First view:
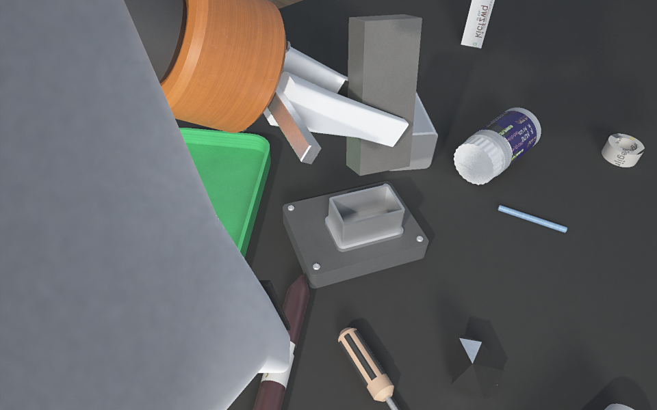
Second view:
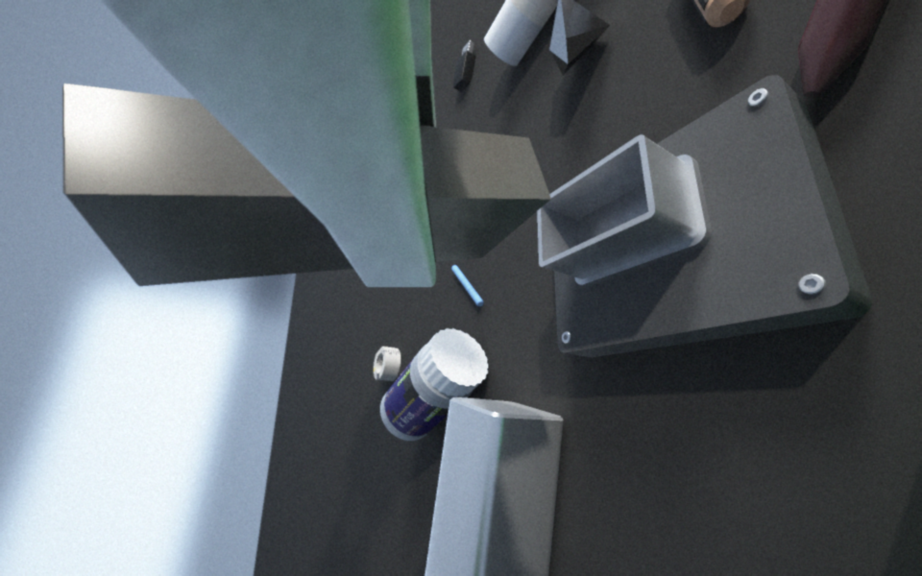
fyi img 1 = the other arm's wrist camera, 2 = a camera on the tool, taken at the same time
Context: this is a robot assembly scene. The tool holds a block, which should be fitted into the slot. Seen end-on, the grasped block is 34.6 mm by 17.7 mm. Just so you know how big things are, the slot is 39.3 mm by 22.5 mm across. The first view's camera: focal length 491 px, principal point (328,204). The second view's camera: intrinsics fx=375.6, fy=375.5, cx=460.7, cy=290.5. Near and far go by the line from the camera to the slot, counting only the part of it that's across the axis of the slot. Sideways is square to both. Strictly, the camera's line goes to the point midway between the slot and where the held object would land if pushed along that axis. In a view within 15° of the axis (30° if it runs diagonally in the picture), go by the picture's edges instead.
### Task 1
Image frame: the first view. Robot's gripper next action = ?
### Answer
Swing the block's rear end 5 degrees right and 18 degrees closer to the camera, pivoting on its tip. Roll it 4 degrees clockwise, as seen from its rear end. Move the block 3.5 mm left and 7.7 mm closer to the camera. Then push it straight in.
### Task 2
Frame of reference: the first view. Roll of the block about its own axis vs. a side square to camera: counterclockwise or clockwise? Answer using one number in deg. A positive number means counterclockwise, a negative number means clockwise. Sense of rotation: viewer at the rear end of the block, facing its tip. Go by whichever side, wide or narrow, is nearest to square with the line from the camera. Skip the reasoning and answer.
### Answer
+31
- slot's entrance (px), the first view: (366,204)
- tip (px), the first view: (377,166)
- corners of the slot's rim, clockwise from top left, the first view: (332,199), (387,186), (402,209), (344,223)
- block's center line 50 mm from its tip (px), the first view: (382,84)
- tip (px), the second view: (503,204)
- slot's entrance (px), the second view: (585,207)
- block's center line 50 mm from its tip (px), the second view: (321,204)
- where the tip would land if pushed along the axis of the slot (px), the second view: (569,230)
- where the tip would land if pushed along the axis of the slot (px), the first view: (373,196)
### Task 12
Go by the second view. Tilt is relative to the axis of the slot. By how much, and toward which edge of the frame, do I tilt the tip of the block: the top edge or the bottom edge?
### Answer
16° toward the bottom edge
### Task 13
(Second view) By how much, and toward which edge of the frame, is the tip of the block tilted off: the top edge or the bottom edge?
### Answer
16° toward the top edge
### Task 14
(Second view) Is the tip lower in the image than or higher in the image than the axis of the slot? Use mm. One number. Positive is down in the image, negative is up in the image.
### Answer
+8.2
